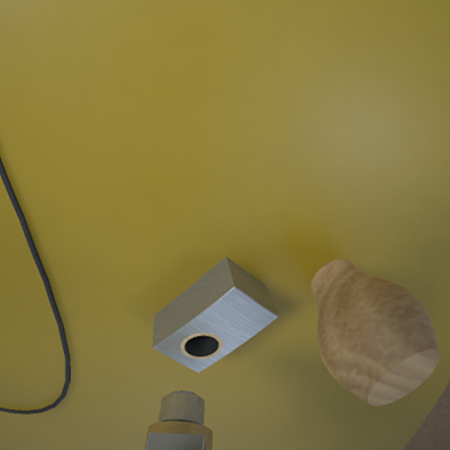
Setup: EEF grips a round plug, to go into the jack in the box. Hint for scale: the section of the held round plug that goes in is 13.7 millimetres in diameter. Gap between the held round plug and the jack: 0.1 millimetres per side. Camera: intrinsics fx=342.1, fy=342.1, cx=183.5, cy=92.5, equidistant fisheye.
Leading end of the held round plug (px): (183, 396)
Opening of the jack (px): (201, 346)
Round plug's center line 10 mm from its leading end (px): (181, 422)
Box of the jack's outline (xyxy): [184, 335, 219, 356]
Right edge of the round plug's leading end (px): (198, 397)
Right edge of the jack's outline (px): (219, 344)
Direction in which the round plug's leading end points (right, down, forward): [0.07, -0.19, 0.98]
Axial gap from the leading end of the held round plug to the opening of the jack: 30.6 mm
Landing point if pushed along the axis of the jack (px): (181, 336)
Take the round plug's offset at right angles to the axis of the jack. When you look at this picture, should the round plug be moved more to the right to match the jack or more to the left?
right
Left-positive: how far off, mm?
7.7 mm
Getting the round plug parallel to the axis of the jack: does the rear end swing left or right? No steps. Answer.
Right
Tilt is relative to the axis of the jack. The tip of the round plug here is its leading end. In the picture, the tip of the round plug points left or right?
right
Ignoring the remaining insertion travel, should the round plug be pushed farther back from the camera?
Yes.
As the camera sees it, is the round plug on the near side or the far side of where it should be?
the near side
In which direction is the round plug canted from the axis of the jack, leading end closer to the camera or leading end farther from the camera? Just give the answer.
Closer
